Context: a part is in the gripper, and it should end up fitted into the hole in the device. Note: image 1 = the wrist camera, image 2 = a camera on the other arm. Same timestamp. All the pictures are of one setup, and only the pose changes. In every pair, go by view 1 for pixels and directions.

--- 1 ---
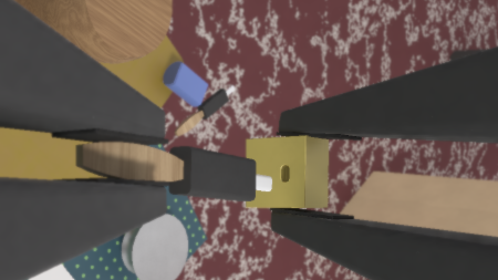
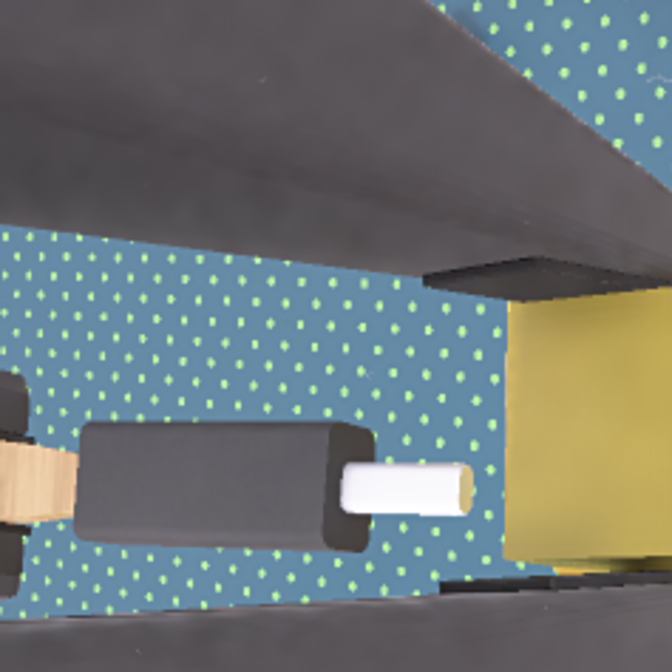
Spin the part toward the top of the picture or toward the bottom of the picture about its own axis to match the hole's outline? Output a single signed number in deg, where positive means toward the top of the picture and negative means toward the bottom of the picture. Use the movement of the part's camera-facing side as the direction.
-1
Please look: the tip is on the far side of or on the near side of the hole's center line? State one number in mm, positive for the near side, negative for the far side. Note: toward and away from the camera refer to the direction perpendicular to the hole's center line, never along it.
-0.3
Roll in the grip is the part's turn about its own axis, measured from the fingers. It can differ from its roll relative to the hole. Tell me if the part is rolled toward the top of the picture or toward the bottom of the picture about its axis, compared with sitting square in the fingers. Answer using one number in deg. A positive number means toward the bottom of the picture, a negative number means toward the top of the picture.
0
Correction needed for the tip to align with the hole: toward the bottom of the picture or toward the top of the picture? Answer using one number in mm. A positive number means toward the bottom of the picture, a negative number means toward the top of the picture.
-3.5
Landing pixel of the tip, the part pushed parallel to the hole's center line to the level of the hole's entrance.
(283, 184)
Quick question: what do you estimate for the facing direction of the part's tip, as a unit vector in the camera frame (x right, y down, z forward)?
[0.57, 0.00, 0.82]
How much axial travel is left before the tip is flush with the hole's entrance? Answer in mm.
8.7 mm

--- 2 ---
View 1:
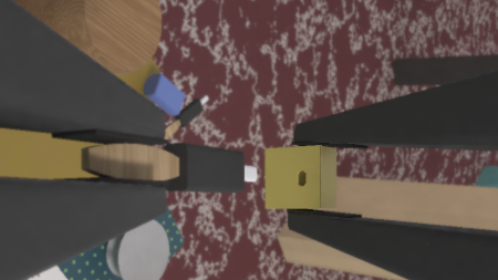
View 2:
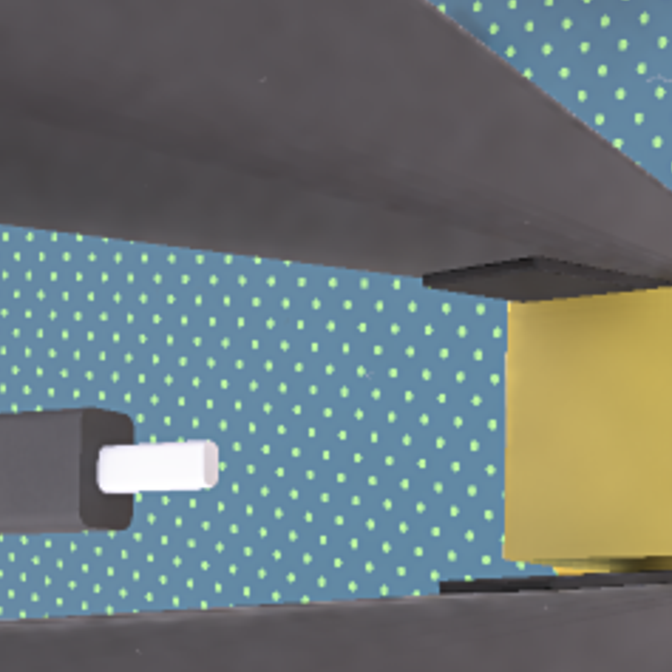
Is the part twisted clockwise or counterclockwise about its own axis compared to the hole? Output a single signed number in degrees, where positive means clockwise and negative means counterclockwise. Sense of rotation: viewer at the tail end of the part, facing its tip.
0
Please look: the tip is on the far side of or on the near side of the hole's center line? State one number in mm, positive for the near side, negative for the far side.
0.0
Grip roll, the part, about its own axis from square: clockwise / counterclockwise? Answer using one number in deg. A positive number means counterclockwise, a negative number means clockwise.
0
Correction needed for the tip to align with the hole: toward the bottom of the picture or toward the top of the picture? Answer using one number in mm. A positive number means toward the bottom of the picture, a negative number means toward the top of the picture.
0.0
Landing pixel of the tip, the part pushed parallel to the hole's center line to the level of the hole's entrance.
(301, 178)
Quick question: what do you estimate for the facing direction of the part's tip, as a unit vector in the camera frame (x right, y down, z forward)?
[0.49, -0.05, 0.87]
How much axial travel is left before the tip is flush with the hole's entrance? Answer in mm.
36.9 mm
